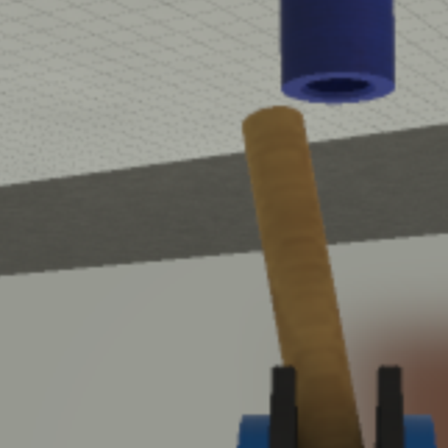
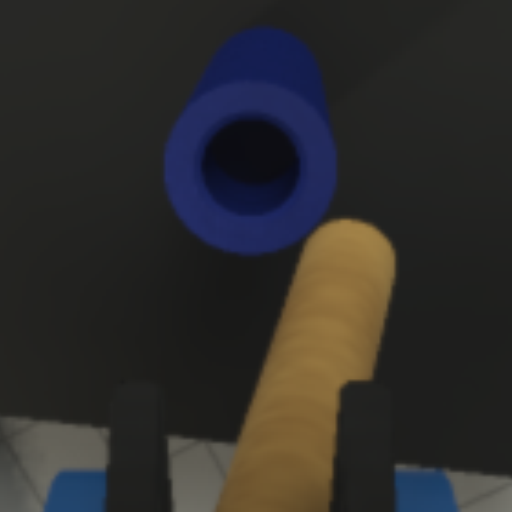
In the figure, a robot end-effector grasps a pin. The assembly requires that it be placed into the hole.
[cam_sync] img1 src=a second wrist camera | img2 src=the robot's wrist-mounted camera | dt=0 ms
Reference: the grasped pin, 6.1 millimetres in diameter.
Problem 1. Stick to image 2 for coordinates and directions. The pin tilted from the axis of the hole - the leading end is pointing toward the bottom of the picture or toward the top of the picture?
up
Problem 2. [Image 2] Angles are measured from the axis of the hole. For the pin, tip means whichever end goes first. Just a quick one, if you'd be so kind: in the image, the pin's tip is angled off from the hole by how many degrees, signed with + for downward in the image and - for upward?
-14°
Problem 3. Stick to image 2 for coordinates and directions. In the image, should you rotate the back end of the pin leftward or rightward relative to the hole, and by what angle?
Rightward, 9°
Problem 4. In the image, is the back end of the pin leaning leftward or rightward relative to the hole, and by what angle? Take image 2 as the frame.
Leftward, 9°
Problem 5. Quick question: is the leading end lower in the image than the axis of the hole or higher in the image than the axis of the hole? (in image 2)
lower
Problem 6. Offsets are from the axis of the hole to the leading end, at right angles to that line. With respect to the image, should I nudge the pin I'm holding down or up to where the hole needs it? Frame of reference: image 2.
up
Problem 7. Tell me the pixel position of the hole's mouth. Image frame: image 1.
(338, 88)
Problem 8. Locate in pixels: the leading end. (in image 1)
(272, 122)
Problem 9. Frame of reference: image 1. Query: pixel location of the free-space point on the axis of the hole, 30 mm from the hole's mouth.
(344, 385)
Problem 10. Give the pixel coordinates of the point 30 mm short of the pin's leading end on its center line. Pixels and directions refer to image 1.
(325, 416)
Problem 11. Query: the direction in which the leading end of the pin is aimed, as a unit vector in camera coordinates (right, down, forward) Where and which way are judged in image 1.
[-0.17, -0.97, 0.18]
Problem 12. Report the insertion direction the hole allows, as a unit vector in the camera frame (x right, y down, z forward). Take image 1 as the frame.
[-0.02, -1.00, -0.07]
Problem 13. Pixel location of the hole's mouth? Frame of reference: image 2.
(250, 168)
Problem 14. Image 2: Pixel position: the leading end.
(348, 262)
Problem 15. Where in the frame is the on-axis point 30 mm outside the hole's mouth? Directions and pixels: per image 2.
(235, 261)
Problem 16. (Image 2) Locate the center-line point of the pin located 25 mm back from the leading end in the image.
(289, 474)
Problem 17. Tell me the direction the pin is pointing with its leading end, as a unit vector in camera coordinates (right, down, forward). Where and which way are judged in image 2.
[0.17, -0.49, 0.85]
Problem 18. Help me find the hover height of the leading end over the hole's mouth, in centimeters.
0.5 cm
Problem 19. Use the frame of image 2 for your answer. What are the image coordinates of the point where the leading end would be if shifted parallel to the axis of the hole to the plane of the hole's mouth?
(346, 249)
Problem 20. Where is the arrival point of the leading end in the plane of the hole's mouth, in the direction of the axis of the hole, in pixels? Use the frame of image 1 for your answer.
(271, 74)
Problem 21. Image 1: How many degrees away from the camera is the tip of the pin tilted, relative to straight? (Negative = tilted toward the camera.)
15°
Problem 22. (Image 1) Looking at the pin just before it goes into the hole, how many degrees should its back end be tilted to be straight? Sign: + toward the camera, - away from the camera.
-15°
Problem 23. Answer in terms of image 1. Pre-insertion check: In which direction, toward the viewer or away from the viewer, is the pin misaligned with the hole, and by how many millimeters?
Toward the viewer, 5 mm
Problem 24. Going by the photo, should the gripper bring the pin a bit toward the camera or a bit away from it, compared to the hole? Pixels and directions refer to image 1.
A bit away from the camera, 5 mm.
